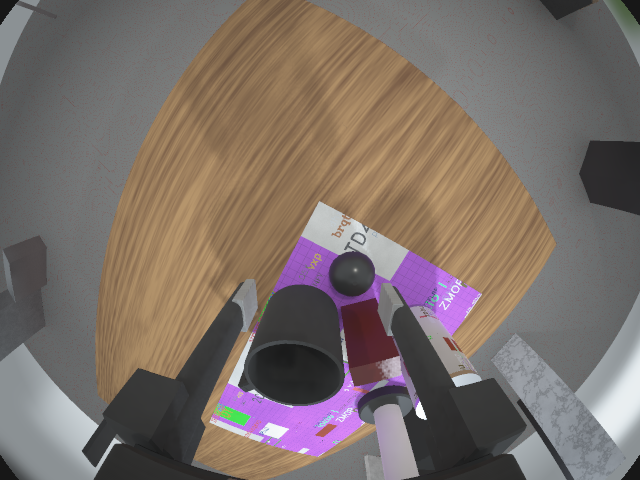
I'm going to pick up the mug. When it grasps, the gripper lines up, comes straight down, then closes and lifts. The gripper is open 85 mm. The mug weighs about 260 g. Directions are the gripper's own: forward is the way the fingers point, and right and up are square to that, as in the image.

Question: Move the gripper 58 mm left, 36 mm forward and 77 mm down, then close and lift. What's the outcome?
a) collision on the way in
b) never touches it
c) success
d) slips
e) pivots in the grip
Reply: c

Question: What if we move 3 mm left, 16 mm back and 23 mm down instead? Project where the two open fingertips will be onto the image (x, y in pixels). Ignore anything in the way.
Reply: (249, 333) and (375, 337)

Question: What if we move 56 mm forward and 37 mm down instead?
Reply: (273, 300) and (362, 303)

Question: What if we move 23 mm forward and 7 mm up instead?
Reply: (263, 271) and (373, 274)

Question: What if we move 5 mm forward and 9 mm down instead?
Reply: (259, 302) and (376, 305)

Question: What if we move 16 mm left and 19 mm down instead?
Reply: (237, 314) and (353, 320)

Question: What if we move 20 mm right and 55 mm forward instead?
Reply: (293, 266) and (386, 268)

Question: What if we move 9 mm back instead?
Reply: (253, 300) and (382, 303)

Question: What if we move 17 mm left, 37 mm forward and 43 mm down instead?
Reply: (252, 315) and (346, 319)
